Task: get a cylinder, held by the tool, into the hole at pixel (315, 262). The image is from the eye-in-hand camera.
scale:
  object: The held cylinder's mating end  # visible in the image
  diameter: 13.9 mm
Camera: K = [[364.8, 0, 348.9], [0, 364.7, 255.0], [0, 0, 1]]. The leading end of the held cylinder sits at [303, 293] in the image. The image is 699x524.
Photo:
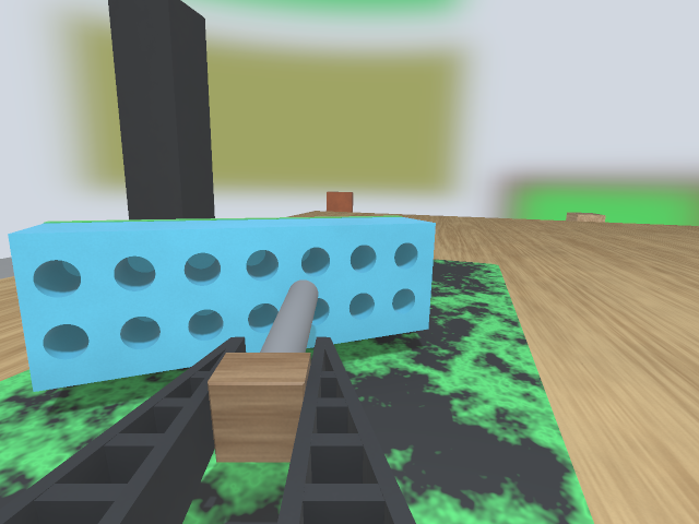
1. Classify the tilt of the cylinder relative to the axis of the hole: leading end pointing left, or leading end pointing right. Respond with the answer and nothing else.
Right
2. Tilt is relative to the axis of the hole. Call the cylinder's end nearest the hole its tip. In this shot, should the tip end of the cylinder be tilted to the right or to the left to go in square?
It should be tilted to the left.
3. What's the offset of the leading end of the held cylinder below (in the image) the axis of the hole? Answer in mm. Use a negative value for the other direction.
12.7
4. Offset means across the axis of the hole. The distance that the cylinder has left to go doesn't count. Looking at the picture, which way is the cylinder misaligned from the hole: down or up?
Down
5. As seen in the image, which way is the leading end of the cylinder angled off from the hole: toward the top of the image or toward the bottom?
top
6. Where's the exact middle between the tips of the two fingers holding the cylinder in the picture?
[281, 355]
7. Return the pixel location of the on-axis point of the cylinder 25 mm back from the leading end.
[295, 316]
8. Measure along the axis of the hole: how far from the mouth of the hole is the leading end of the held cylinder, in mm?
8.3 mm
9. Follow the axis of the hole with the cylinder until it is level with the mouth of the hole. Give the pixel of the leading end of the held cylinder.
[298, 289]
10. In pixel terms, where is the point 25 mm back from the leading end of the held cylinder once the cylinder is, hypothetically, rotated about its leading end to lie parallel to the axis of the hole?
[320, 311]
